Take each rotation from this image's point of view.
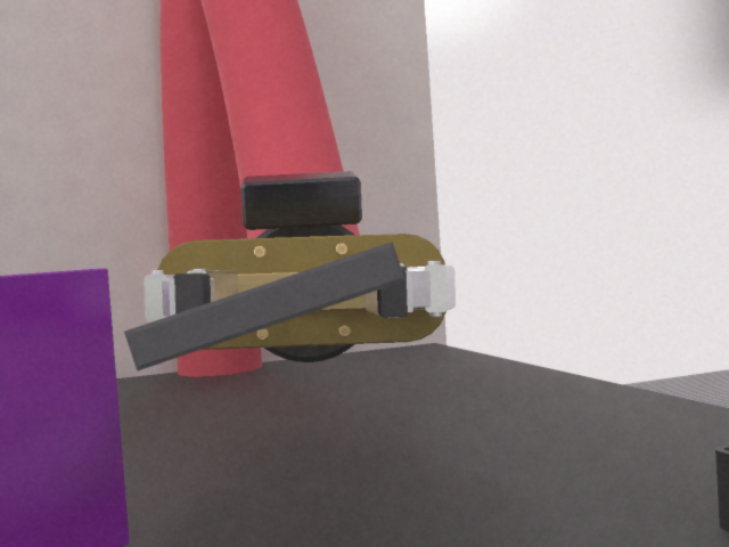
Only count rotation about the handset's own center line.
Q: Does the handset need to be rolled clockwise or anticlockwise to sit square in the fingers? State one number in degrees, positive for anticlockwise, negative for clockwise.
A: -17
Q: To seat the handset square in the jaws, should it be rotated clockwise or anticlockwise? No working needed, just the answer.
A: clockwise
